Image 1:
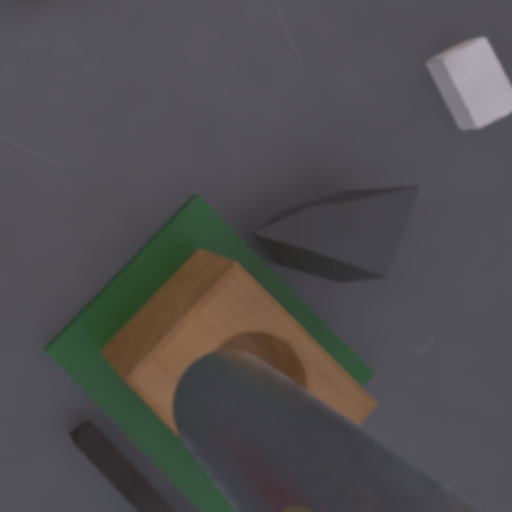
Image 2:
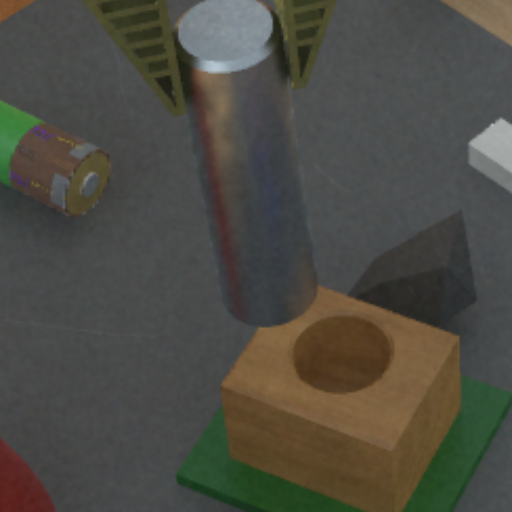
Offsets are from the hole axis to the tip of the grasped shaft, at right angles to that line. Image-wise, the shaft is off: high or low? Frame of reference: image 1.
High
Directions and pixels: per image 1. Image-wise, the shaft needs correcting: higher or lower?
Lower
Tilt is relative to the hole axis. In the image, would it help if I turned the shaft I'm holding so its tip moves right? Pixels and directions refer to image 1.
No
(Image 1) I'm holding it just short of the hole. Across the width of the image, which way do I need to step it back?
To the right.
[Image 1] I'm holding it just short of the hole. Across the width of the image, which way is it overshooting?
To the left.
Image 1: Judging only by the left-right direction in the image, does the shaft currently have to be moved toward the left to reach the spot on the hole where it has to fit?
No
